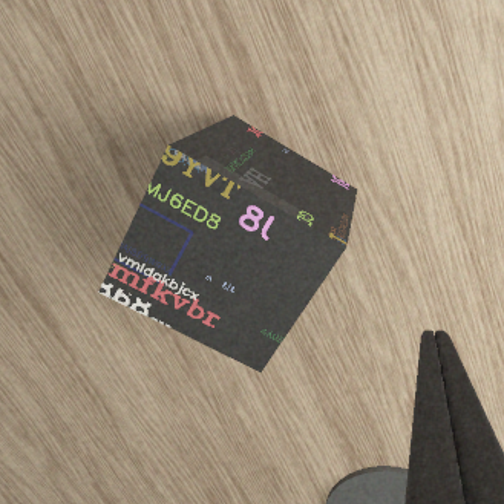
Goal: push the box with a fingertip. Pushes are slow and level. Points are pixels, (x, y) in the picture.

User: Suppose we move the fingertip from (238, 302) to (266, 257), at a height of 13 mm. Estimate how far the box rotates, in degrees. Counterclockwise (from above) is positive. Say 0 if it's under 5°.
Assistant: 16
